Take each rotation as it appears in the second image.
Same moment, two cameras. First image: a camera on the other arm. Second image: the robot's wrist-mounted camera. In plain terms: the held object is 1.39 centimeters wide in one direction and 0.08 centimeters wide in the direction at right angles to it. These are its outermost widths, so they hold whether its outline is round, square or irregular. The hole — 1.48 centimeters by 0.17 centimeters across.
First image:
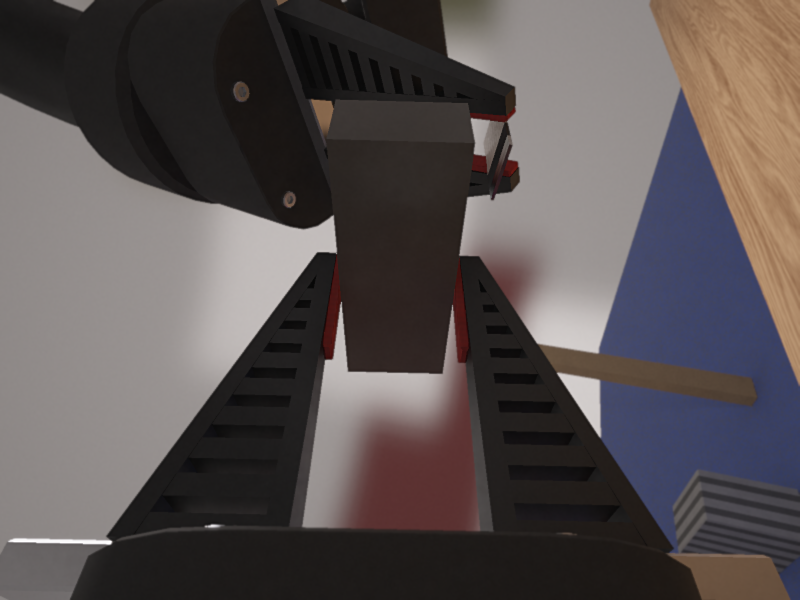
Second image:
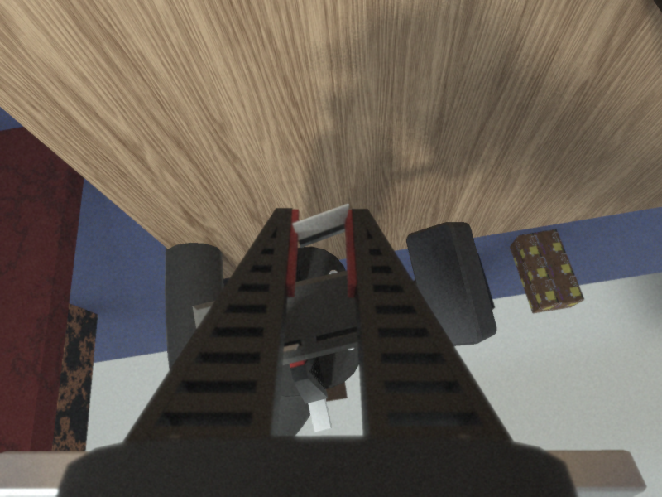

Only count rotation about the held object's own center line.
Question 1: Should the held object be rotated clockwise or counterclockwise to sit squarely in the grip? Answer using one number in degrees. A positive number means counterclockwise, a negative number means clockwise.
-20.8

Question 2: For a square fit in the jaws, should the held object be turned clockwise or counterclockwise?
Clockwise

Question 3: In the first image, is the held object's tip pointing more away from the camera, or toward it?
Toward
